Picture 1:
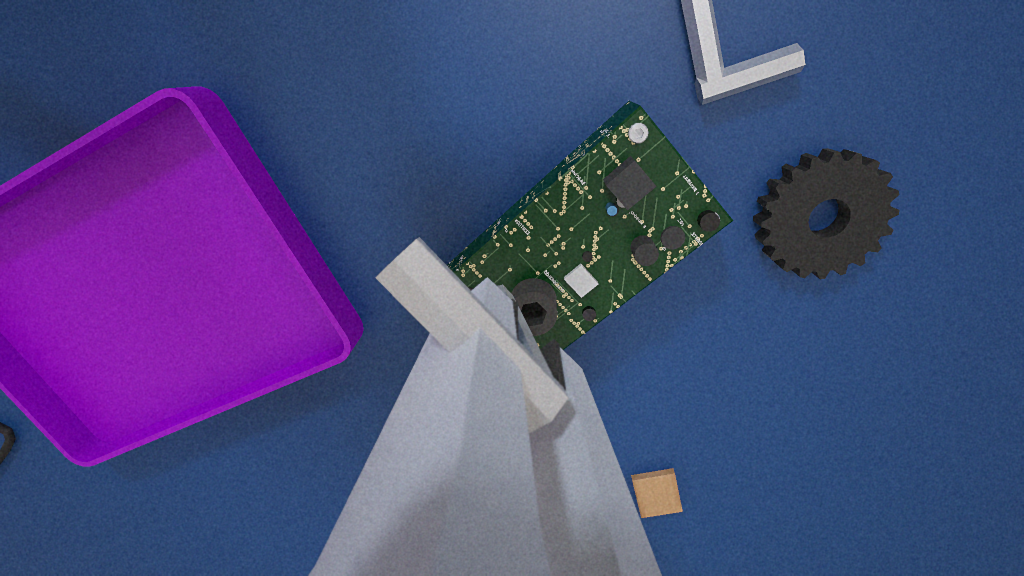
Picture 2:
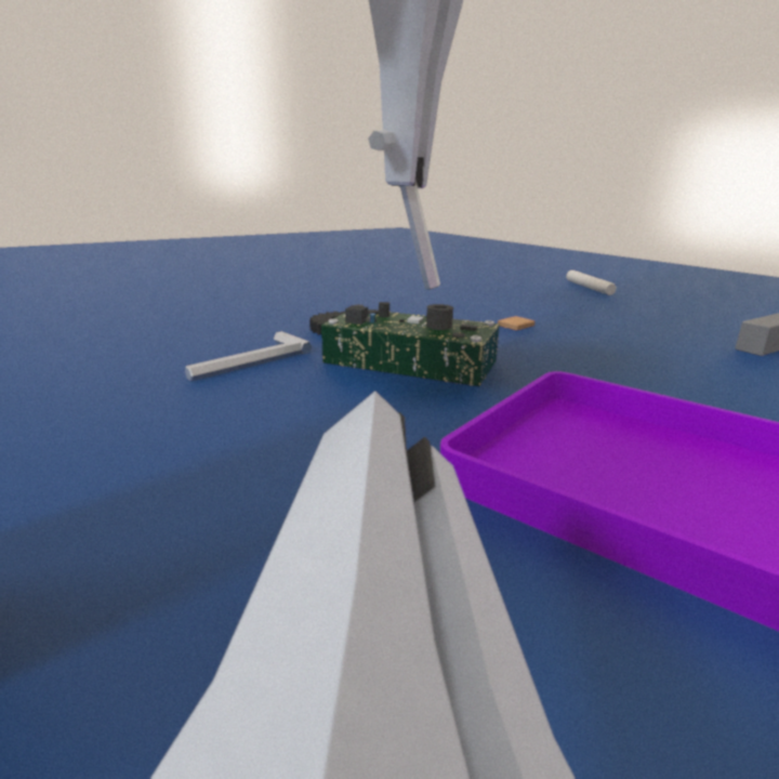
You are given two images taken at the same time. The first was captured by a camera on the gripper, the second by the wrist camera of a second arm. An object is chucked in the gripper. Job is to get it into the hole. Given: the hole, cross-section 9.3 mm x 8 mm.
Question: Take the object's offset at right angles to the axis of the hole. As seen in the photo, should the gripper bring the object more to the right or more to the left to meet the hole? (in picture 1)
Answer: It should bring it more to the right.
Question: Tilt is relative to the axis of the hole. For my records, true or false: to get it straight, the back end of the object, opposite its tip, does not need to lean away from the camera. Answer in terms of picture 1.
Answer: False
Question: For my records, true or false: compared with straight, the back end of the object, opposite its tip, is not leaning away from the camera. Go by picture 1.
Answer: True
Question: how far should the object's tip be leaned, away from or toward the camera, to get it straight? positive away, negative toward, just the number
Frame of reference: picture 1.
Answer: -15°
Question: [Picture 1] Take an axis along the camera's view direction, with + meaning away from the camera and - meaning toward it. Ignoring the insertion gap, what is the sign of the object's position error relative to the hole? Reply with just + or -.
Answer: -
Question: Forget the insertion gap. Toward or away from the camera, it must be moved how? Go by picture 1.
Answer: Away from the camera
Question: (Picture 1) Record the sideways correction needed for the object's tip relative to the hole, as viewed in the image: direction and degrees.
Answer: Right, 6°
